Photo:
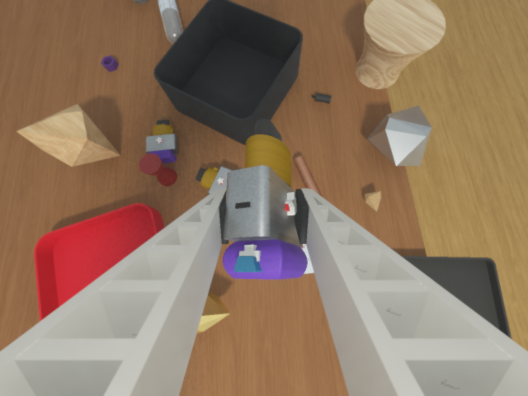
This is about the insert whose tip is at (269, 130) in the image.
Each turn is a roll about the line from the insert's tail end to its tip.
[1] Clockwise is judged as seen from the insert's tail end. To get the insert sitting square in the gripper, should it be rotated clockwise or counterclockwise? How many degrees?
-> clockwise, 24.5°
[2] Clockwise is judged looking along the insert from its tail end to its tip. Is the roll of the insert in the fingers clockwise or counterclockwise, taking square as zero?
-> counterclockwise
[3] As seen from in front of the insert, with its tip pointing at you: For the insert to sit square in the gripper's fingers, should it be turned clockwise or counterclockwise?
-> counterclockwise
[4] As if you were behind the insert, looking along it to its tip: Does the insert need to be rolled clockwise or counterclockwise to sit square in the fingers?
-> clockwise
